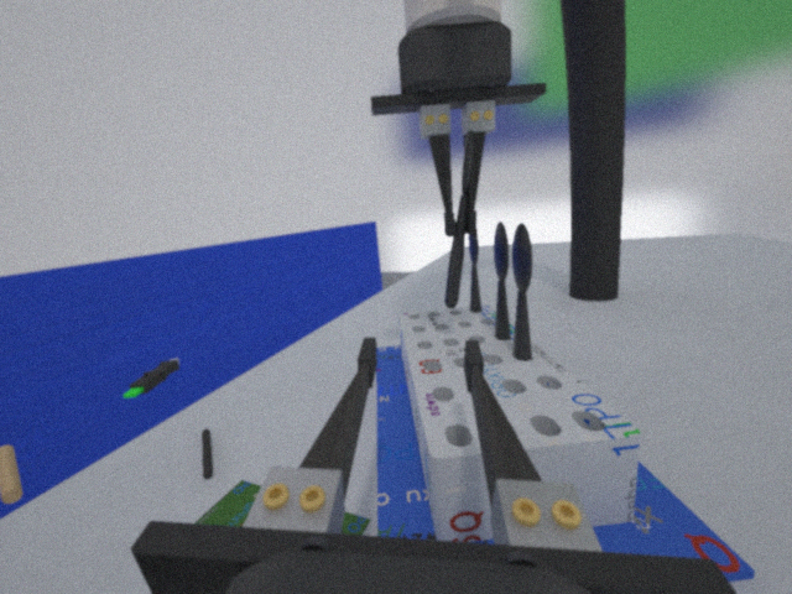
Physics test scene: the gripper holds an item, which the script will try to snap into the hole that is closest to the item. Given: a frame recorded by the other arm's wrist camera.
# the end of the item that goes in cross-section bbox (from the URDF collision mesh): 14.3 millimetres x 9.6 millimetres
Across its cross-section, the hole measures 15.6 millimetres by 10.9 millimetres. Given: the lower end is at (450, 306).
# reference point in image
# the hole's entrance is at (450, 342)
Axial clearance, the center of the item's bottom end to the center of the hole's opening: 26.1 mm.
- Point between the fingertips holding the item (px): (460, 235)
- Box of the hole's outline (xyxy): [442, 338, 459, 346]
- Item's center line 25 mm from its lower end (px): (454, 272)
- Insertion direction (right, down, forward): [0.09, 0.97, 0.23]
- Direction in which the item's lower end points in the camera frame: [-0.07, 0.96, 0.27]
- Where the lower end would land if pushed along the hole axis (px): (452, 341)
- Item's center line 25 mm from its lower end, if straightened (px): (448, 272)
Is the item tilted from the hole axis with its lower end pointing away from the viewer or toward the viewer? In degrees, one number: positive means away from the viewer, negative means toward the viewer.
1
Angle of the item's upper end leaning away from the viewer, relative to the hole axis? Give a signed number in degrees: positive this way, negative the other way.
-1
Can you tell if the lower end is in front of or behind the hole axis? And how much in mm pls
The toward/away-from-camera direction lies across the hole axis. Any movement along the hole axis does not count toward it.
Hard to tell from this view: somewhere between 0.0 mm and 11.0 mm behind. I'd look again from closer, or from another side.
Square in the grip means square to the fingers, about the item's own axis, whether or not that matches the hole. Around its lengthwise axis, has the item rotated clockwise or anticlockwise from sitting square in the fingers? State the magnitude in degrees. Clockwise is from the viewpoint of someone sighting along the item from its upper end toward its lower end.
Can't tell exactly from this view: somewhere between 31° clockwise and 2° clockwise. A closer look or another angle would help.
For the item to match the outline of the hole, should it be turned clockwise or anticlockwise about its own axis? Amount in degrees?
Unclear from this view: somewhere between 9° anticlockwise and 38° anticlockwise. A closer look or another angle would help.
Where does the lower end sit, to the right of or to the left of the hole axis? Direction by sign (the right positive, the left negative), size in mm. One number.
1.3
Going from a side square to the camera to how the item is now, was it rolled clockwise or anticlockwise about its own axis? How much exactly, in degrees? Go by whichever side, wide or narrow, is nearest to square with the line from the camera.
Can't tell exactly from this view: somewhere between 17° clockwise and 12° anticlockwise. A closer look or another angle would help.
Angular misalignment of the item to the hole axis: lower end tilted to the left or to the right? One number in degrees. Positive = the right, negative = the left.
-9
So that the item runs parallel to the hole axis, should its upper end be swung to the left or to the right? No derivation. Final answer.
Left
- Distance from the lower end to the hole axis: 2.0 mm
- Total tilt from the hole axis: 9°
